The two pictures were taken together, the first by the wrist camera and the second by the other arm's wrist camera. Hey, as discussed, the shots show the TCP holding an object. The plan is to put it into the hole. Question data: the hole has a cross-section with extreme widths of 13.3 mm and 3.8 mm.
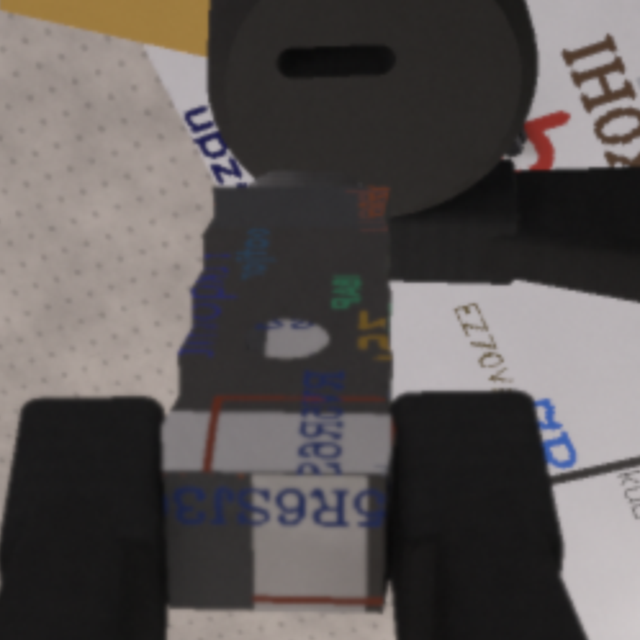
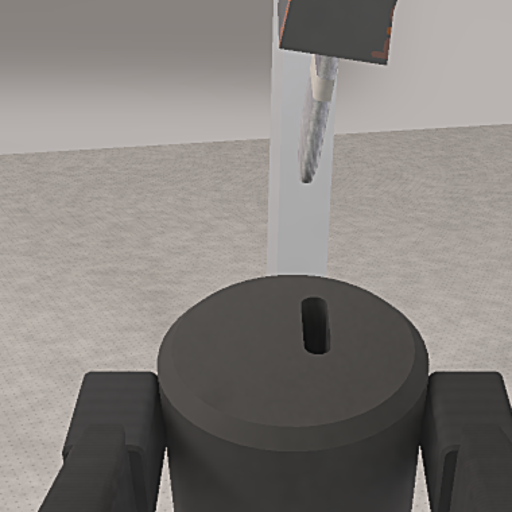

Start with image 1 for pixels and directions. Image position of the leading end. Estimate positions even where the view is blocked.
[307, 178]
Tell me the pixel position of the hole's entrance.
[335, 61]
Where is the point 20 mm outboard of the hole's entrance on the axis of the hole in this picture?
[343, 152]
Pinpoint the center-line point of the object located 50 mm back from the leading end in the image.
[286, 417]
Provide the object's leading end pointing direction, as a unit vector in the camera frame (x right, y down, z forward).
[0.06, -0.46, 0.88]
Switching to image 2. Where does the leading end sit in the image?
[304, 168]
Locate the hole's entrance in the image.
[315, 324]
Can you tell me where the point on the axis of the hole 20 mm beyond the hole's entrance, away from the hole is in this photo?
[318, 198]
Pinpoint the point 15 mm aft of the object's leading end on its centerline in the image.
[326, 52]
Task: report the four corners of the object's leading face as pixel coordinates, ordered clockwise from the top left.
[297, 153], [309, 155], [312, 183], [299, 182]
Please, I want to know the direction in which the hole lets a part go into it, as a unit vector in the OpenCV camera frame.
[0.00, 0.76, 0.65]
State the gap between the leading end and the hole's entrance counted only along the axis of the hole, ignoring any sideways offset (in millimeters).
22 mm
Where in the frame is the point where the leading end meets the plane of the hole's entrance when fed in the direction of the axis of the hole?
[303, 308]
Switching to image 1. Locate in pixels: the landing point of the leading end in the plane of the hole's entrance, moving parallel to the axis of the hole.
[302, 75]
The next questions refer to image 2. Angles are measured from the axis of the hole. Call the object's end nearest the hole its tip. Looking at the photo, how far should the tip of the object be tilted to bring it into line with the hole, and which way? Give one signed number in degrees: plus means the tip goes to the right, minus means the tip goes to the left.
9.1°
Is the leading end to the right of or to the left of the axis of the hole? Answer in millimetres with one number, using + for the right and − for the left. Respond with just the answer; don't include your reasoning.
-2
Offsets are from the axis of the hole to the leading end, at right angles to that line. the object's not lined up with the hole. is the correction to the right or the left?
to the right
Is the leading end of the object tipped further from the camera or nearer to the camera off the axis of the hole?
nearer
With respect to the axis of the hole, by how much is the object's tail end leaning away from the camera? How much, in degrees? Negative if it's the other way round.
3.6
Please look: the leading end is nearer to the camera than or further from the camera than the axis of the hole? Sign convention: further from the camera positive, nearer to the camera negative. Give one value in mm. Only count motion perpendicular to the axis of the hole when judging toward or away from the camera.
4
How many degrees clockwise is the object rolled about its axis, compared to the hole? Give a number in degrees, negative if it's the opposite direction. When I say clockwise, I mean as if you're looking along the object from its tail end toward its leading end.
1.1
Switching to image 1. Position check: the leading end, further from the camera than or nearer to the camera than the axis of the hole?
further
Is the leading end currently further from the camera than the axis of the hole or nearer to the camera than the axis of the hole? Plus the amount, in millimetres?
further, 1 mm
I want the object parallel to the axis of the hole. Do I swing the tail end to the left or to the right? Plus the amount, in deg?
right, 2.6 deg
